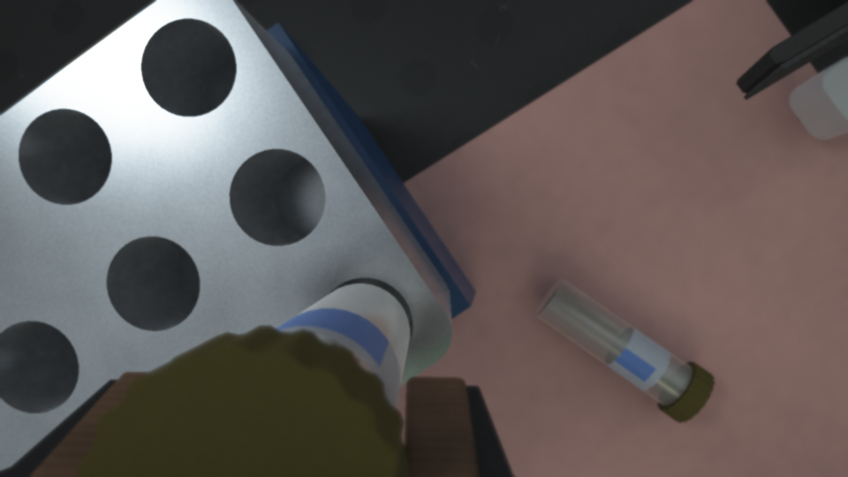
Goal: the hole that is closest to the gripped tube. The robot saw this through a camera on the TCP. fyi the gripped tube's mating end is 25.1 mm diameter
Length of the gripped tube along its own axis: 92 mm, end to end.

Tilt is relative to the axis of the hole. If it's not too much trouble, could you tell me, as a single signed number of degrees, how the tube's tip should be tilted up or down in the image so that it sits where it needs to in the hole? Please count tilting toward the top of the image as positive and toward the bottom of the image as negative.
+2°

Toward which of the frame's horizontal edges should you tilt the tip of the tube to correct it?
Toward the top edge

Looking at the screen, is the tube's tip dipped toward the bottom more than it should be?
Yes
